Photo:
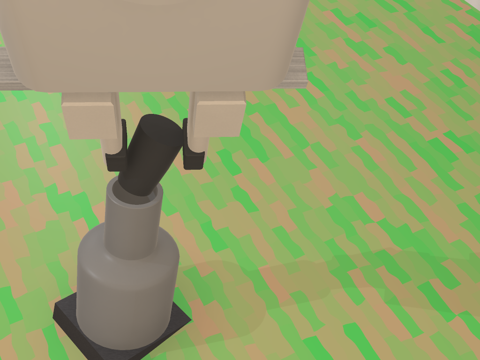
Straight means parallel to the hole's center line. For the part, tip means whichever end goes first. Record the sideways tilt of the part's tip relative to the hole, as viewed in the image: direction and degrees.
Left, 17°
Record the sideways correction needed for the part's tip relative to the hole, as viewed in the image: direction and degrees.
Right, 17°
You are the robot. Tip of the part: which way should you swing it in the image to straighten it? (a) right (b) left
a
